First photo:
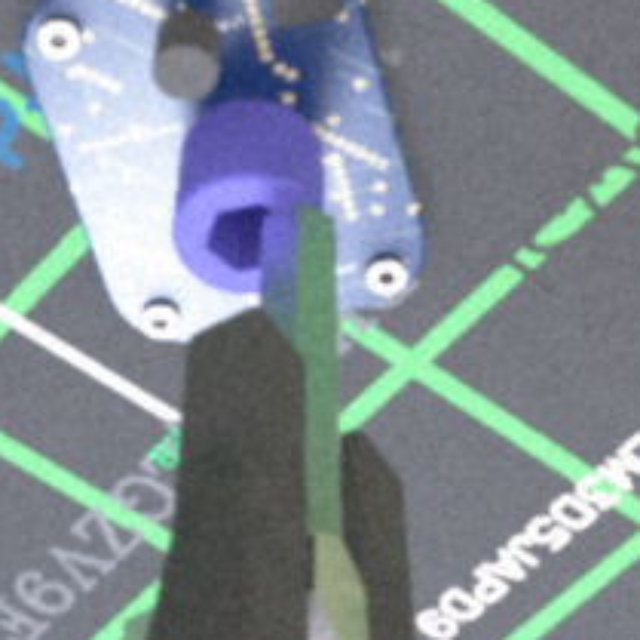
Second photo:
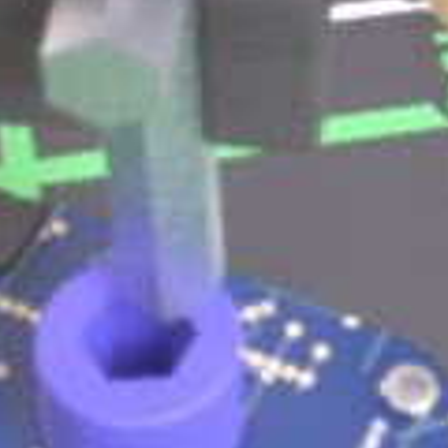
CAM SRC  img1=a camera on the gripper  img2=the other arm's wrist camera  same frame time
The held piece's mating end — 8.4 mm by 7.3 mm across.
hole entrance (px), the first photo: x=248, y=238
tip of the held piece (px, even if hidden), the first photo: x=300, y=231
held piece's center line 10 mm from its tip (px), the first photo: x=298, y=311
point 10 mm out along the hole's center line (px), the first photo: x=245, y=320
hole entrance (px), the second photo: x=138, y=335
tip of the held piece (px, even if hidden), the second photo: x=173, y=283
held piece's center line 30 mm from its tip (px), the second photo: x=148, y=17
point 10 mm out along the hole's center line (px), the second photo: x=133, y=255
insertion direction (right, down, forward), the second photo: [-0.05, 0.69, 0.72]
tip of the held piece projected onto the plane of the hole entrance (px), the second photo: x=173, y=285
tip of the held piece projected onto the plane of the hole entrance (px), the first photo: x=300, y=229
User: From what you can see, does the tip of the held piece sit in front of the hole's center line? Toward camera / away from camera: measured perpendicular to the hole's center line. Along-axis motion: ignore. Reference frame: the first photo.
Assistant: yes
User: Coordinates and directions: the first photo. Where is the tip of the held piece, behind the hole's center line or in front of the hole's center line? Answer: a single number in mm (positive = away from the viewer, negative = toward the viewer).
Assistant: -1.2
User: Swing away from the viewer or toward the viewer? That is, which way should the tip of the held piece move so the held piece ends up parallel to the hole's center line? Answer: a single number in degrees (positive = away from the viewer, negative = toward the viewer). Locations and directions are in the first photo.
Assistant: -1
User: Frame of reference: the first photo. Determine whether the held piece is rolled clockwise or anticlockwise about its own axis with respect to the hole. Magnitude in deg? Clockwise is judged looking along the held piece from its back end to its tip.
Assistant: anticlockwise, 18°
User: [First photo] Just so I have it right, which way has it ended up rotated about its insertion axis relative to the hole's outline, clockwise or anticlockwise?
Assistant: Anticlockwise
